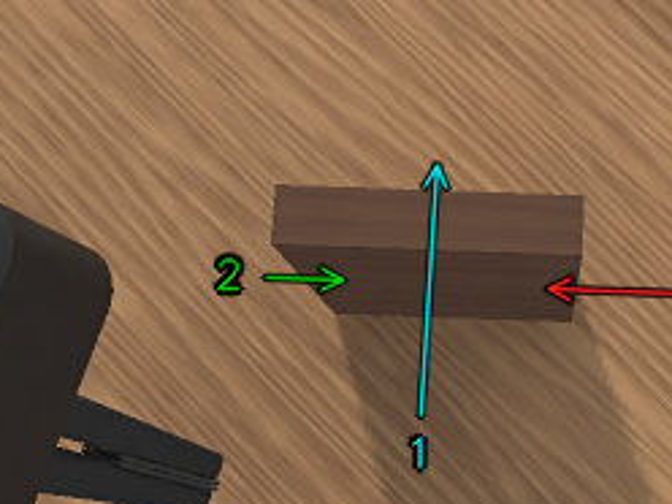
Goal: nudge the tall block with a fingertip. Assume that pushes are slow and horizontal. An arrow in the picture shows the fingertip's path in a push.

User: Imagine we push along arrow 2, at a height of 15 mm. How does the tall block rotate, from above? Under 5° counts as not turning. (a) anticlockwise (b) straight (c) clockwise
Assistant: b

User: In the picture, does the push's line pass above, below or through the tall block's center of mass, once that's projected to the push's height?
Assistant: Through it

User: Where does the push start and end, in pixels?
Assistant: From (265, 277) to (342, 280)
